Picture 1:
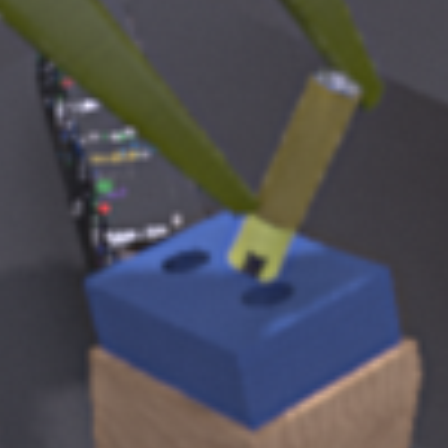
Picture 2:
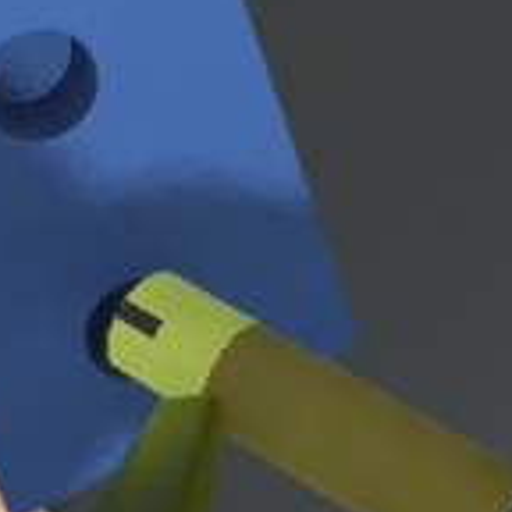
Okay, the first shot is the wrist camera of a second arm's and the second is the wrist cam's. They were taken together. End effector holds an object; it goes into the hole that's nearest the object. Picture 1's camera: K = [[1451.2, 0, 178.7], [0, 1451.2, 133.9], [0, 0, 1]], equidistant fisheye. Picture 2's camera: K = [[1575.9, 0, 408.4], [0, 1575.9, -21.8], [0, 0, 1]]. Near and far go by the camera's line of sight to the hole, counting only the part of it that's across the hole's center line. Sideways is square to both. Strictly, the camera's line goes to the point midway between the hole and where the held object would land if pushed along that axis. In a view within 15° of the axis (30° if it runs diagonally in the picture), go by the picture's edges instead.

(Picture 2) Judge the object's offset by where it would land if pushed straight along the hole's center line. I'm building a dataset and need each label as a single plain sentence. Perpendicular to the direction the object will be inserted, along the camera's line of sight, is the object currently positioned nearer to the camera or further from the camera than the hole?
It is positioned nearer to the camera.
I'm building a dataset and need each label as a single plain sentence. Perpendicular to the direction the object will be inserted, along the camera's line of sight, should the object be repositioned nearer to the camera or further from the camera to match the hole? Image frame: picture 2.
It should be repositioned further from the camera.
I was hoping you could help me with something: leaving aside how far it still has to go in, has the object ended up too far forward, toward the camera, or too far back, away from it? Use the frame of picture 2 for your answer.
forward
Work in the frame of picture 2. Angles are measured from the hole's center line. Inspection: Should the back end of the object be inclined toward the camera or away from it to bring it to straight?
The back end should be inclined 25° toward the camera.
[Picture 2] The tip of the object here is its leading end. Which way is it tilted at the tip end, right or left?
left
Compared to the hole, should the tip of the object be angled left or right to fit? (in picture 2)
Right.
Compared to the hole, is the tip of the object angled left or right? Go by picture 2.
Left.
